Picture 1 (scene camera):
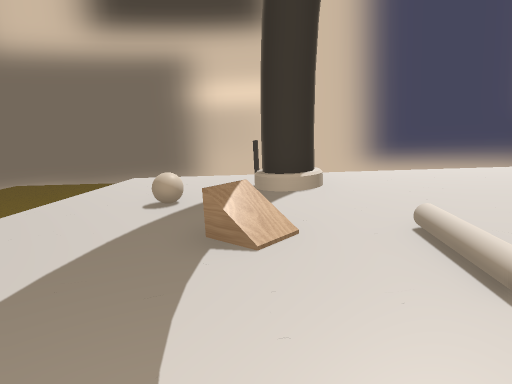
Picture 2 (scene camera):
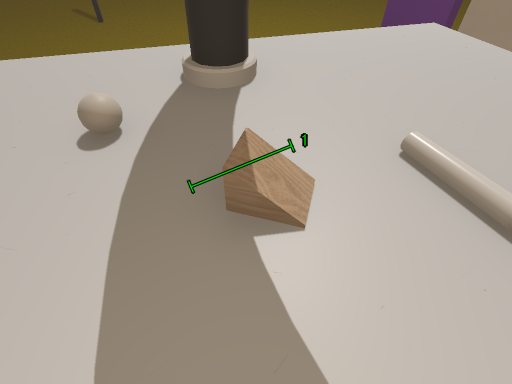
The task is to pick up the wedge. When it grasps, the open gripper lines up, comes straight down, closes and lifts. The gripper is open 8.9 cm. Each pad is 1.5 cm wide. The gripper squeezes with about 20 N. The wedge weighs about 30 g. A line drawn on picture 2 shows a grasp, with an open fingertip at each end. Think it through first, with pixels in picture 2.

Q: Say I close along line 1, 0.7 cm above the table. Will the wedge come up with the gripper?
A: Open fingertips: (190, 186) and (291, 145)
Way in: clear.
The fingers overlap it by 3.0 cm from their tips.
They meet a corner or a slope.
That's too steep for friction to hold.
Answer: No
